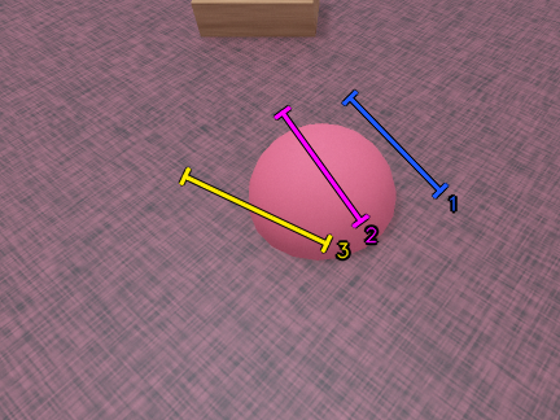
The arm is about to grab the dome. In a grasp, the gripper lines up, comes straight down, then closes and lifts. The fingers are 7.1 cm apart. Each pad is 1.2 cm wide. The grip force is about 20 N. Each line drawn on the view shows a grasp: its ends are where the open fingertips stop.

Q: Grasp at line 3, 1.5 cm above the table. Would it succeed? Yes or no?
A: No
